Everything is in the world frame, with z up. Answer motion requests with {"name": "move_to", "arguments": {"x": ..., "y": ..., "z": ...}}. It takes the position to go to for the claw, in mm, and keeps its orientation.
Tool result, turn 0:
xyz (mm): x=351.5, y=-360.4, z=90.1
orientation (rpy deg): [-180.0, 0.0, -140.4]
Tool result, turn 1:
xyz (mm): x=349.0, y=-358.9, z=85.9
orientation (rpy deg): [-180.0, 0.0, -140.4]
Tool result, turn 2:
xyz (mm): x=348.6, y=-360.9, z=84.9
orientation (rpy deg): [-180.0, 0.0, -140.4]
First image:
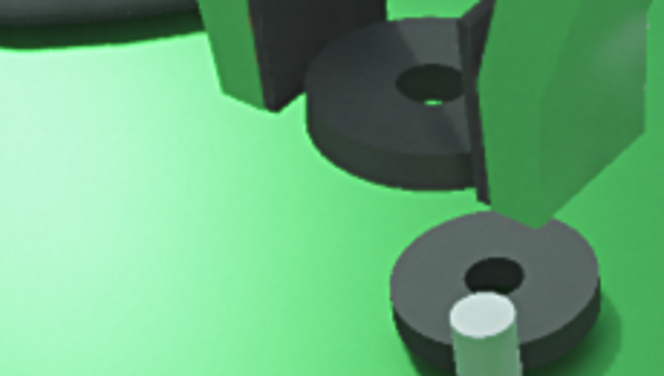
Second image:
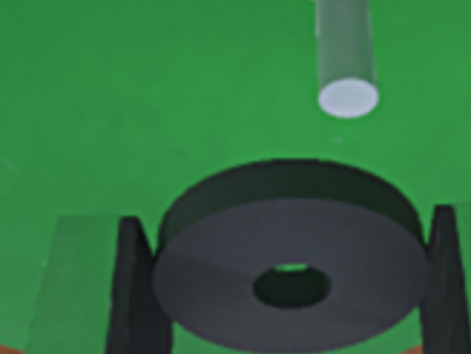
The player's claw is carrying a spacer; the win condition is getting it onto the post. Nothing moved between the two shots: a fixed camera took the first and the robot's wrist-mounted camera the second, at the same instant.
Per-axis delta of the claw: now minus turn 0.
x=-2.9, y=-0.5, z=-5.2
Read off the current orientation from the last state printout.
[-180.0, 0.0, -140.4]
